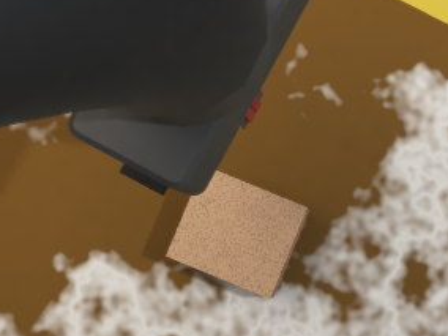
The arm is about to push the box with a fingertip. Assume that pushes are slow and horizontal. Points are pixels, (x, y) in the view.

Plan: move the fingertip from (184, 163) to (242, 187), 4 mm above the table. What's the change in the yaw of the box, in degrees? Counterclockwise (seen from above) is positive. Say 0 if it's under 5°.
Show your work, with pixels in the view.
In the view, it goes mostly right.
The center of mass is at (239, 232).
The push's line passes above the center of mass.
Pushing right, above the center of mass, turns it clockwise.
Answer: -28
